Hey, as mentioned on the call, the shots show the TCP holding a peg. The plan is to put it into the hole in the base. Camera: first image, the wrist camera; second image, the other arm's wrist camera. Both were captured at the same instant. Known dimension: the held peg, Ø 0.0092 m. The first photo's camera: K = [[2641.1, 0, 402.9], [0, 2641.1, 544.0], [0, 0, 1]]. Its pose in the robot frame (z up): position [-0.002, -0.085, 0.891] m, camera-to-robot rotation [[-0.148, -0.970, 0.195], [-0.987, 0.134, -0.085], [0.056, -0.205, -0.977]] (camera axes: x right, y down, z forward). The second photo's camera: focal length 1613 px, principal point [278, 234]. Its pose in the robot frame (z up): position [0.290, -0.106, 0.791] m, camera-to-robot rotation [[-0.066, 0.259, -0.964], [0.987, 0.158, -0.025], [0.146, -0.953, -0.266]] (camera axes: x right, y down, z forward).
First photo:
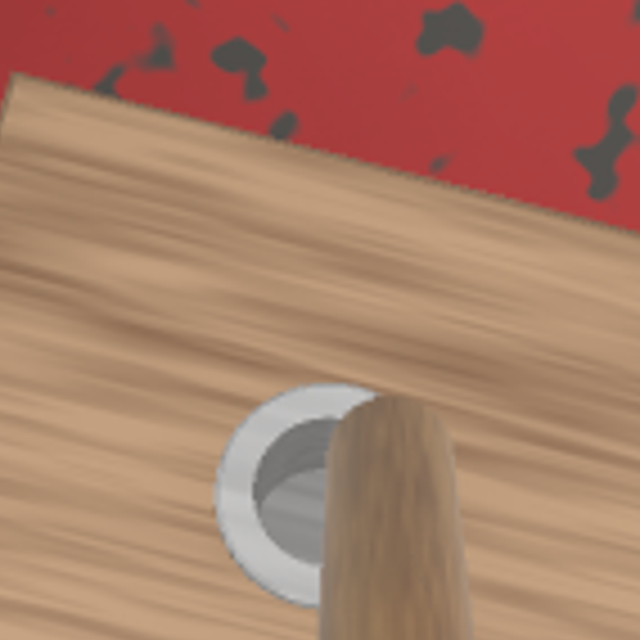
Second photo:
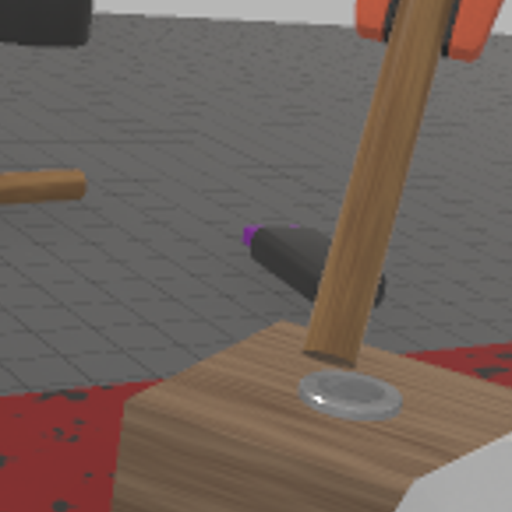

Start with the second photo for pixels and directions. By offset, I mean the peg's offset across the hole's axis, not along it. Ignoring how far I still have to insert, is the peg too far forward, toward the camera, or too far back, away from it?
It's too far forward.
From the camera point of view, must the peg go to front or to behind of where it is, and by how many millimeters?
To behind, 1.1 mm
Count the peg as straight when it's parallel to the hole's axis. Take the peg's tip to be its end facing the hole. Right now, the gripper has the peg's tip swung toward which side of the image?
Left
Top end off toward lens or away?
away
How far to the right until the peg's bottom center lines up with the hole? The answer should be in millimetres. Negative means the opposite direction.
4.5
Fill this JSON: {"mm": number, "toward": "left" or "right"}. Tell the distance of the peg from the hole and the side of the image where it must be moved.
{"mm": 4.5, "toward": "right"}
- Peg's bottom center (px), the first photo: [390, 456]
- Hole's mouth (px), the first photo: [329, 492]
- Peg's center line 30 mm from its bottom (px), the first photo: [394, 589]
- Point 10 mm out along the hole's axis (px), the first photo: [333, 460]
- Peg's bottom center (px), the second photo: [328, 358]
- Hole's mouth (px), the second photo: [351, 388]
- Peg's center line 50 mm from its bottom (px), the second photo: [405, 79]
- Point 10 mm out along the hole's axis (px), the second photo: [361, 332]
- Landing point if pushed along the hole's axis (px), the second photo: [324, 386]
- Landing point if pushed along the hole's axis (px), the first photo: [387, 472]
